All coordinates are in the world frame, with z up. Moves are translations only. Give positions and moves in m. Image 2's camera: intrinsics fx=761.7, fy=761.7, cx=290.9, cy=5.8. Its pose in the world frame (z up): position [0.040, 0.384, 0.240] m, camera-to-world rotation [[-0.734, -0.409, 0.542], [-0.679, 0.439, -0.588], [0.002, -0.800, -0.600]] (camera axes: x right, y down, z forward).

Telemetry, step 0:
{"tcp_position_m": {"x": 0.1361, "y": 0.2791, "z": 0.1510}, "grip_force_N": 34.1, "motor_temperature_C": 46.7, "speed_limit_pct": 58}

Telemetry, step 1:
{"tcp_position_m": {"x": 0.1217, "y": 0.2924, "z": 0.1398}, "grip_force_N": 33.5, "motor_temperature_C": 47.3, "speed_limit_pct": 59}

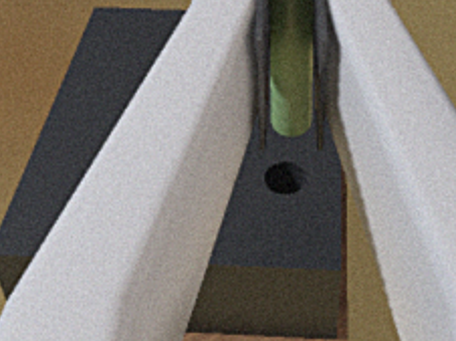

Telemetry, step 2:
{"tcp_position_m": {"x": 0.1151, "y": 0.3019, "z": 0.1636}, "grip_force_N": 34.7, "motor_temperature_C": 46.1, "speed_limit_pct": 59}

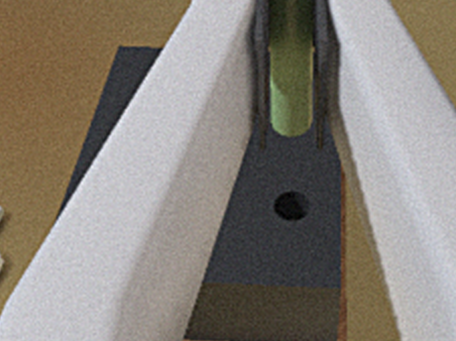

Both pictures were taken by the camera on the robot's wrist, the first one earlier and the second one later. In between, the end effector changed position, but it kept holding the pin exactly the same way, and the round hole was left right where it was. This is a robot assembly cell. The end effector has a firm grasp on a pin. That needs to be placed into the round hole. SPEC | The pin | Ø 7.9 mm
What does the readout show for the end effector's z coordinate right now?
0.1636 m
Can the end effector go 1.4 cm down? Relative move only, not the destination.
{"x": 0.0000, "y": 0.0000, "z": -0.0140}
